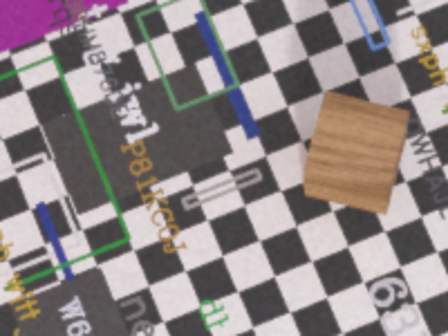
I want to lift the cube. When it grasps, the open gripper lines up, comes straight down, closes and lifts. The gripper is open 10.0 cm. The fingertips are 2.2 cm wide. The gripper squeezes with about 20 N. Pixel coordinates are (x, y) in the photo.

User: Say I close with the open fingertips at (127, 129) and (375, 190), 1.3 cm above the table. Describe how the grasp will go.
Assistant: A finger hits the cube on the way in.
